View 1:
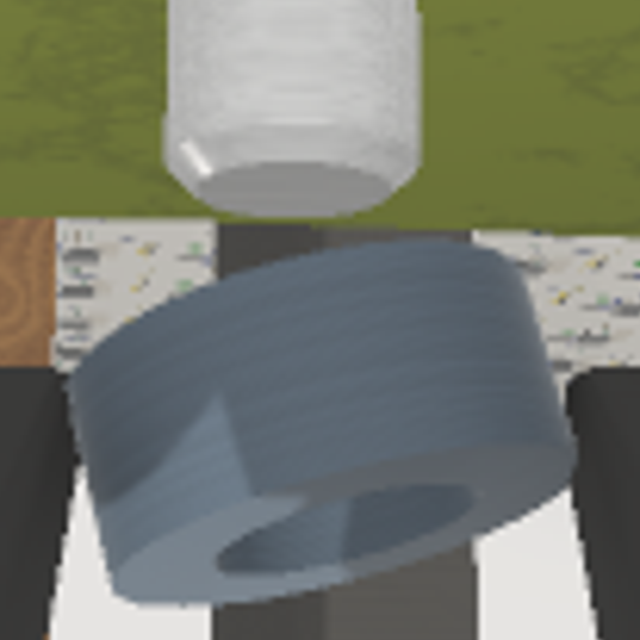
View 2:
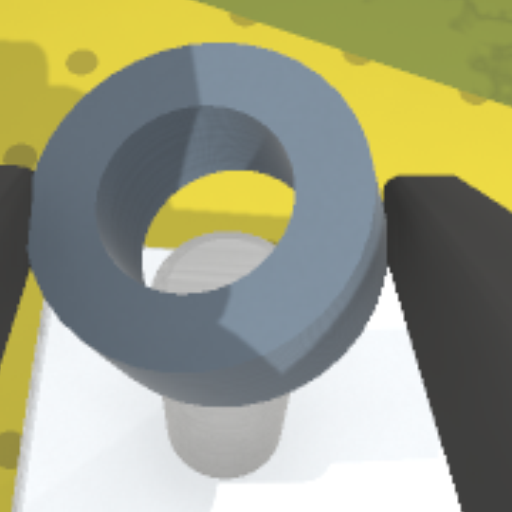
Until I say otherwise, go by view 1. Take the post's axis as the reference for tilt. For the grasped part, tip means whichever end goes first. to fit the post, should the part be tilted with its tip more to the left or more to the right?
right

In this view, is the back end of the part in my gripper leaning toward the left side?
No

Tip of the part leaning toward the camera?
No
